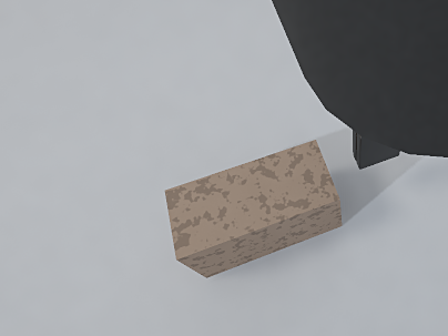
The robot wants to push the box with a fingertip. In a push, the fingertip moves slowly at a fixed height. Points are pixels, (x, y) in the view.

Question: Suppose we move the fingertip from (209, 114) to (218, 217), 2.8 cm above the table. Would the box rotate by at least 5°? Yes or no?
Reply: Yes
